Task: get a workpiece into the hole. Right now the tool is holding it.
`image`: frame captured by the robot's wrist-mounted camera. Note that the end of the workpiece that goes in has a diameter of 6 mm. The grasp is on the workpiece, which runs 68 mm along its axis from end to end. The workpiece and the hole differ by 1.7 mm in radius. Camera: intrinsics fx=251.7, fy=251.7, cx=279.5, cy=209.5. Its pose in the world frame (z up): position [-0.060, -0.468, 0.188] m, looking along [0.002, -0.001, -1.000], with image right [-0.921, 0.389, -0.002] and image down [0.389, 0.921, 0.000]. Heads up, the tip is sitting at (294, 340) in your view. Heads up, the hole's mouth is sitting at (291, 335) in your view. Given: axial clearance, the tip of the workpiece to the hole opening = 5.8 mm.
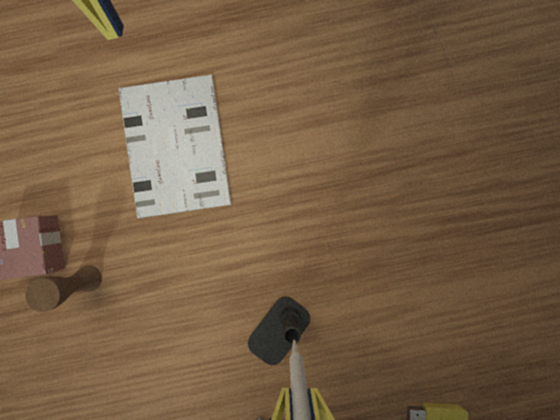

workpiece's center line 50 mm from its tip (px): (300, 400)
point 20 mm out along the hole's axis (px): (293, 353)
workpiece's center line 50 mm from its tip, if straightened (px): (300, 400)
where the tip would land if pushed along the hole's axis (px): (293, 336)
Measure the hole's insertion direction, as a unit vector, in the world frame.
[0.00, 0.00, -1.00]
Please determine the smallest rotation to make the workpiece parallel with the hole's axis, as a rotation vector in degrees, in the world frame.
[0, 0, 0]
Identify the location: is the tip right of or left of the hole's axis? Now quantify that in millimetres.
right, 1.3 mm
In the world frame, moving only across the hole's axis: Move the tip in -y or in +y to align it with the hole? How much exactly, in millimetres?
-y, 0.6 mm
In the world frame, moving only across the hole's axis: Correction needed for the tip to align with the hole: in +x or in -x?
+x
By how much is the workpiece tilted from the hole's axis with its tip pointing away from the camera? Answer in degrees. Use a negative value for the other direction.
0
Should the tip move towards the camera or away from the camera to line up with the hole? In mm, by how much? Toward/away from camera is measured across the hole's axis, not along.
towards, 0.2 mm
